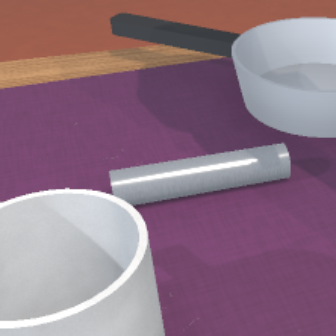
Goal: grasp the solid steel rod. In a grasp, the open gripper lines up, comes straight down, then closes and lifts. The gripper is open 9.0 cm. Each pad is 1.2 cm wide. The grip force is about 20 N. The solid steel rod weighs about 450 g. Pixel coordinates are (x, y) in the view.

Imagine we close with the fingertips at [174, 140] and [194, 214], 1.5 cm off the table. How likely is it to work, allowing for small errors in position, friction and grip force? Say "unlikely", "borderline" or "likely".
borderline
